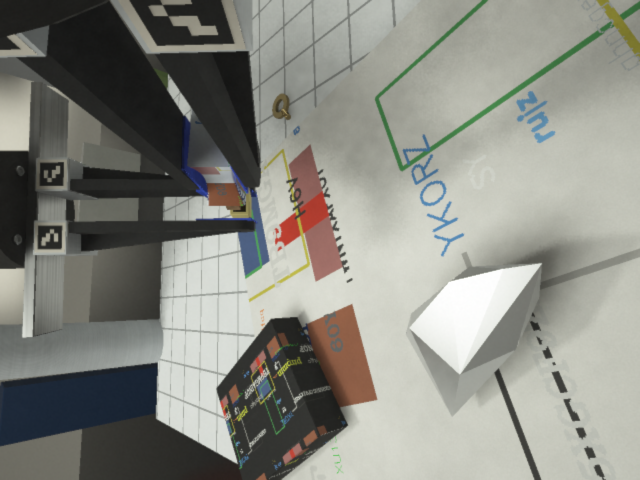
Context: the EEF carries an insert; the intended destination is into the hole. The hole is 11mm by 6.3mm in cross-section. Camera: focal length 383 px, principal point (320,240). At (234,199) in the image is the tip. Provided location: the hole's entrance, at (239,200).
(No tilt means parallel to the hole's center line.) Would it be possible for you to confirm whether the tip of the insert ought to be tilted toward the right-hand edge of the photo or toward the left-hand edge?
It ought to be tilted toward the left-hand edge.
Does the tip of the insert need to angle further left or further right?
Further left
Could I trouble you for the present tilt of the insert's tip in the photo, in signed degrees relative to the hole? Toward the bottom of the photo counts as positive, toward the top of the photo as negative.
+15°
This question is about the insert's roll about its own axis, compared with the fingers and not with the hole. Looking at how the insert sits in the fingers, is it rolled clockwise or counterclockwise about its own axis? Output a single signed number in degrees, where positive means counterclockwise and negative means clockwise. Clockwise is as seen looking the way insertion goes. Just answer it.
0
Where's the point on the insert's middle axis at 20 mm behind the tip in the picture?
(227,179)
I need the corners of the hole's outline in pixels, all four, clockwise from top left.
(232,189), (246,189), (246,211), (232,211)
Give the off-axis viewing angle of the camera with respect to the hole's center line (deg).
10
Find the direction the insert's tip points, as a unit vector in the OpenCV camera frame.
[-0.06, 0.33, 0.94]
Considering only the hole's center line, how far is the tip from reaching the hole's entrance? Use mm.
Hard to tell when looking along the axis: roughly 3 to 23 mm. A look from the side would settle it.
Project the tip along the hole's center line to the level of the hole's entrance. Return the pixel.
(235,201)
